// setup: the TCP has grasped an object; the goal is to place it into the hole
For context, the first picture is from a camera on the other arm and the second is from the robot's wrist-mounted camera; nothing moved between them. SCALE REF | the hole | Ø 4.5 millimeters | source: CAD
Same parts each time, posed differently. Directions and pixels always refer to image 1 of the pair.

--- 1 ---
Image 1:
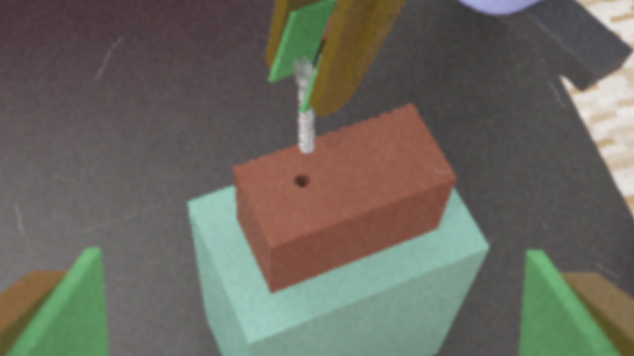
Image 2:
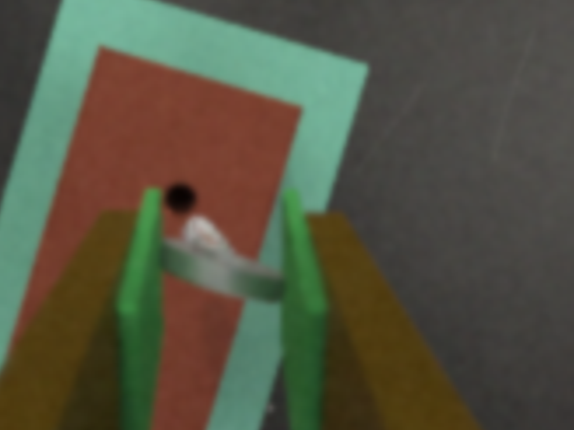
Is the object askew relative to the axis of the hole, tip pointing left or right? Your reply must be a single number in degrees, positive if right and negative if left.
2
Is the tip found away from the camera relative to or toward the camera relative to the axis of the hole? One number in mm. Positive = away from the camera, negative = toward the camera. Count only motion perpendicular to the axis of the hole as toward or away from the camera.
4.2
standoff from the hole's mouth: 12.0 mm

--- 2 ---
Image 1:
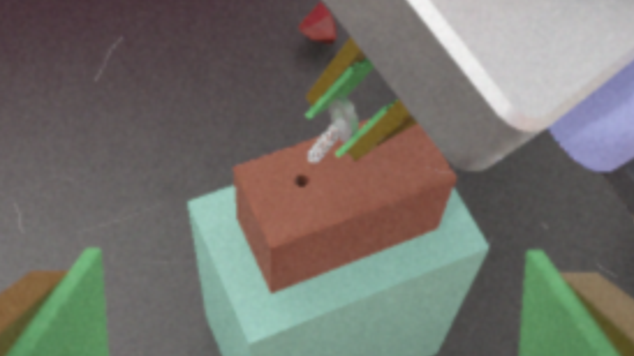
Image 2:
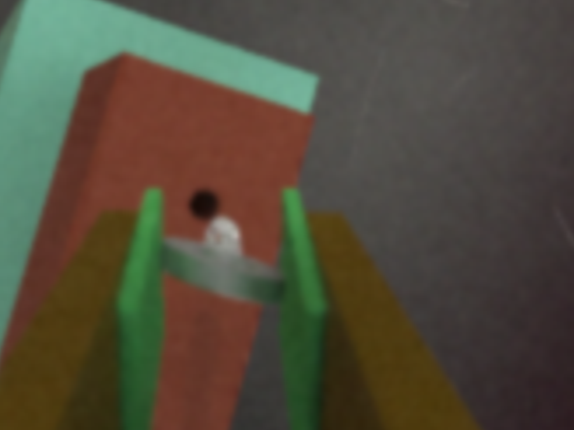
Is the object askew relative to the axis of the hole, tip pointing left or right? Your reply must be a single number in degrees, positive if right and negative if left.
-13
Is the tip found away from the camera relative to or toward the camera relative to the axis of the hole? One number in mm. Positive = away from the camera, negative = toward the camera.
0.5
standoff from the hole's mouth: 13.5 mm

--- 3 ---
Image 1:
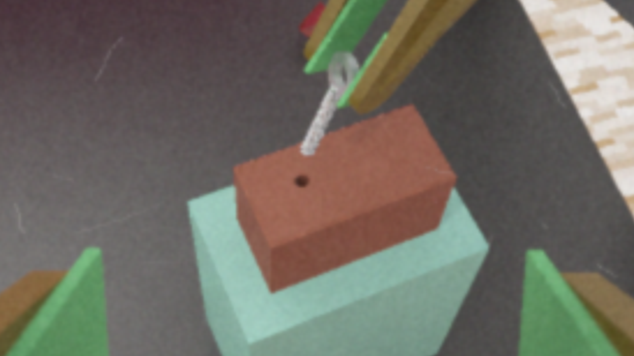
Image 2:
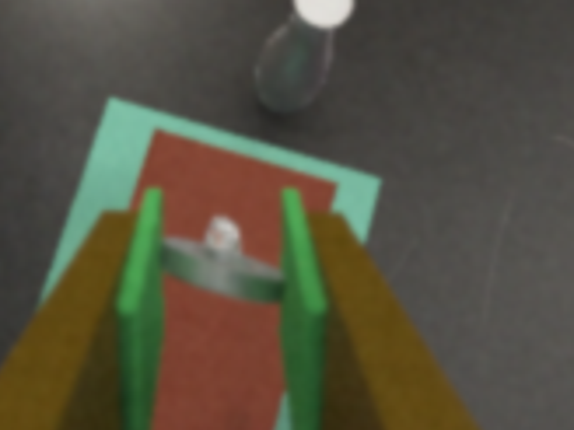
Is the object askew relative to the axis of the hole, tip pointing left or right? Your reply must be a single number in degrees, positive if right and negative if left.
-14
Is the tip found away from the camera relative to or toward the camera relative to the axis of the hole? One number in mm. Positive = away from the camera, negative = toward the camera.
-2.9
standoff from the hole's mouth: 22.1 mm

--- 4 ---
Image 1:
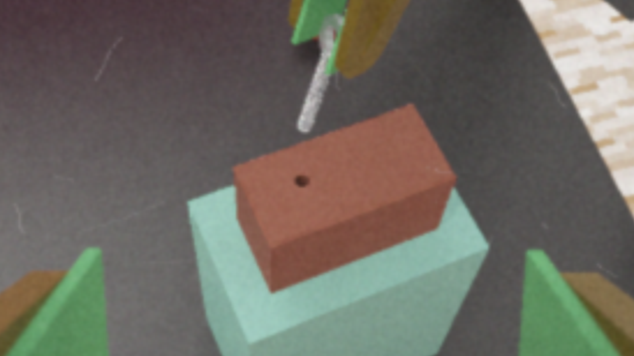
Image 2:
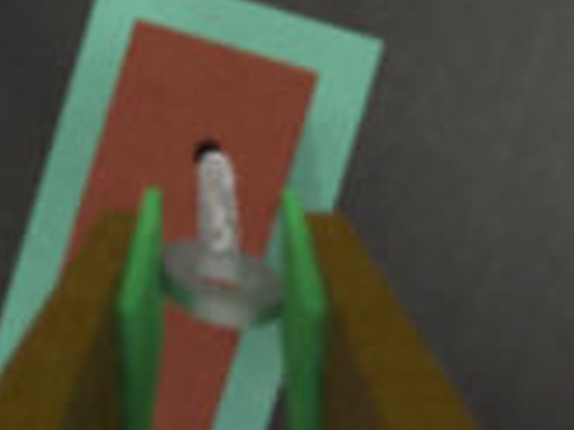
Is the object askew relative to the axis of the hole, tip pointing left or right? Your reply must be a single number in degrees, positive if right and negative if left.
-12
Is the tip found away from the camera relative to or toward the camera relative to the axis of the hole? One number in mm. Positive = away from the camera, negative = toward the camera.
1.5
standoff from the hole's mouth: 27.3 mm

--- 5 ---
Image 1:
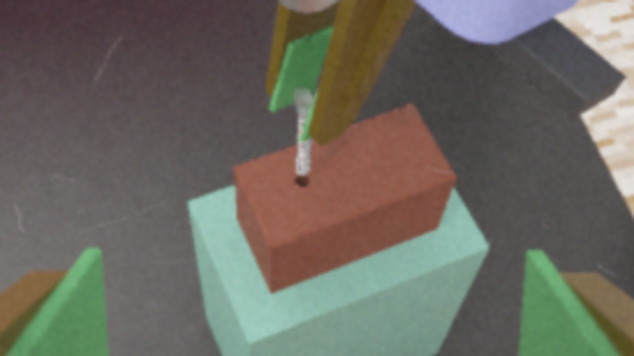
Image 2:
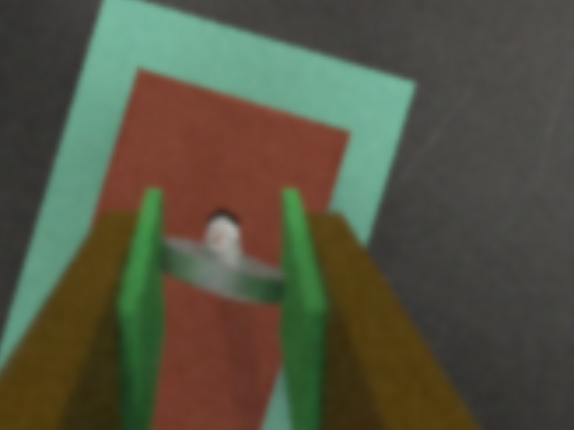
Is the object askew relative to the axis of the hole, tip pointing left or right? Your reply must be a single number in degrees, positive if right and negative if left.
0
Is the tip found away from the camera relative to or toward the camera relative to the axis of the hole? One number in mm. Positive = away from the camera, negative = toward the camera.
0.0
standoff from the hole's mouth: 6.4 mm

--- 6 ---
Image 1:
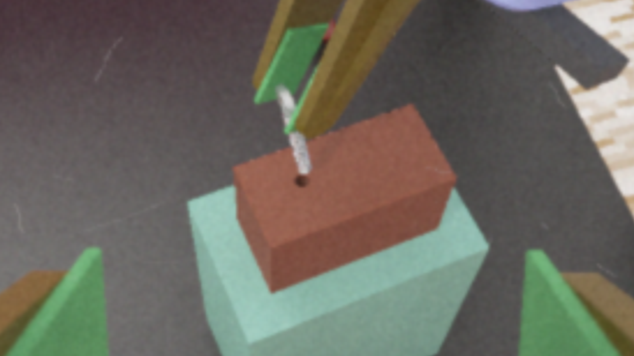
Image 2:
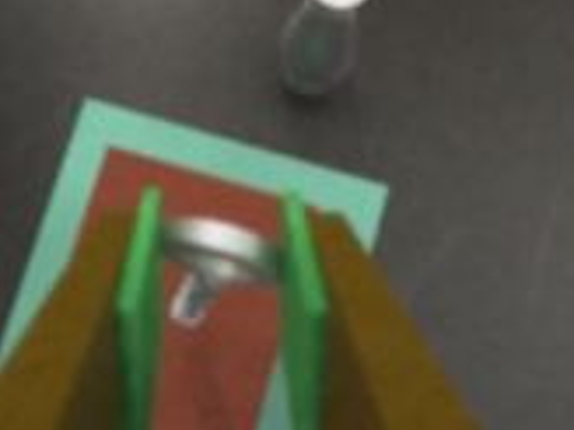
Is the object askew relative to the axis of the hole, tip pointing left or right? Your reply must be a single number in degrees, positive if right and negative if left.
10
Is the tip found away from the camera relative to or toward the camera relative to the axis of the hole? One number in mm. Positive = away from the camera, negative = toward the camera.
0.8
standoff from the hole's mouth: 6.0 mm
